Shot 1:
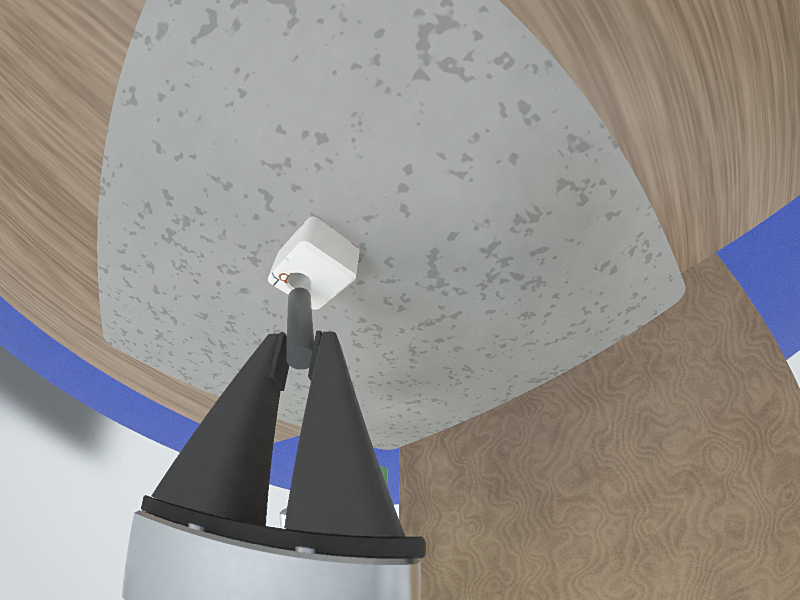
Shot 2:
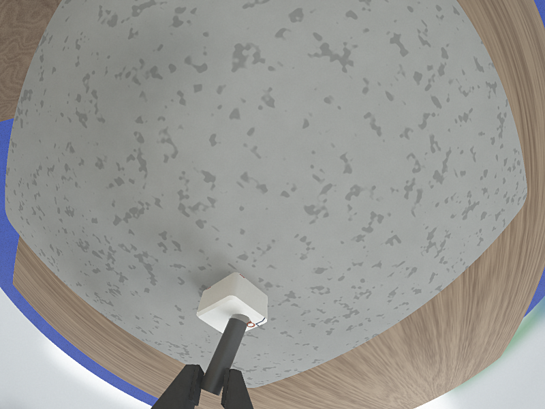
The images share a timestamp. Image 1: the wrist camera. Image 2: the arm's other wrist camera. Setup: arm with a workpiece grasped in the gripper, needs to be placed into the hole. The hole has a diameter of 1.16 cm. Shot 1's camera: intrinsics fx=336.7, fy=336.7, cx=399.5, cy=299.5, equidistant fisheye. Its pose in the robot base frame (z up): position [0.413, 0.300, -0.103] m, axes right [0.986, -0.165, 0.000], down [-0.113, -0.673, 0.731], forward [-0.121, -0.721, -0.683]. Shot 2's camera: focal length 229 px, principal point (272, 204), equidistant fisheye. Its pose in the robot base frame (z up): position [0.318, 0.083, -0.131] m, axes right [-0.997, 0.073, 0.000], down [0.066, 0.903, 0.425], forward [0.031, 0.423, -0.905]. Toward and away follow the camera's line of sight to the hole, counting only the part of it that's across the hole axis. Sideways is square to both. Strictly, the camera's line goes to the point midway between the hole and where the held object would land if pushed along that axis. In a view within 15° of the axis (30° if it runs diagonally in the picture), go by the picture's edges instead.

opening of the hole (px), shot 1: (298, 283)
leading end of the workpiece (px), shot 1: (299, 297)
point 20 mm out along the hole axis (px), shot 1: (289, 314)
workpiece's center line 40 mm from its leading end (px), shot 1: (300, 350)
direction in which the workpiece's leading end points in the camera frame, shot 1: [-0.26, -0.51, 0.82]
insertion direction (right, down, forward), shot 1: [0.00, -0.73, 0.68]
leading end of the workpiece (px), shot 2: (238, 322)
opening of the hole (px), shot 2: (239, 320)
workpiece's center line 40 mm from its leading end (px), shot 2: (212, 383)
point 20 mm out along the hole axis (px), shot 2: (236, 347)
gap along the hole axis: 5.0 mm
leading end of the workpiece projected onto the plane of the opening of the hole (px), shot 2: (239, 315)
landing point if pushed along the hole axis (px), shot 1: (301, 290)

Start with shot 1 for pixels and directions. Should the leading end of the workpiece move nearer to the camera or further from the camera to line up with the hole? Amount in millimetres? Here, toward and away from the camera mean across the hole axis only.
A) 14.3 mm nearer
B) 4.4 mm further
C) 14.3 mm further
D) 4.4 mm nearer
D

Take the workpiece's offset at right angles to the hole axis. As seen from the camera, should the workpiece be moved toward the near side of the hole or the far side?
near

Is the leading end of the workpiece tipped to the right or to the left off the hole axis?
left

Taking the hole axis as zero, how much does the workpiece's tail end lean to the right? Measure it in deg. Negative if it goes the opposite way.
8

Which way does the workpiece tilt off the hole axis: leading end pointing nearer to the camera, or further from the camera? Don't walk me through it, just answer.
further

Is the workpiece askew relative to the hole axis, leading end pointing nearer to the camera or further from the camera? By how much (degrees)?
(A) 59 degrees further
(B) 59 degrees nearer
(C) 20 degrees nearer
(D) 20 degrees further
D

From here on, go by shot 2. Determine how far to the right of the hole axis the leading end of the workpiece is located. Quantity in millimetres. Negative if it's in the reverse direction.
-0.7

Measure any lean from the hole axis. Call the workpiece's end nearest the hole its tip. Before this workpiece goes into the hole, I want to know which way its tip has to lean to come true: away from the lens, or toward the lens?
Away from the lens

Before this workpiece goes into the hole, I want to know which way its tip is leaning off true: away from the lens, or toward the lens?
Toward the lens
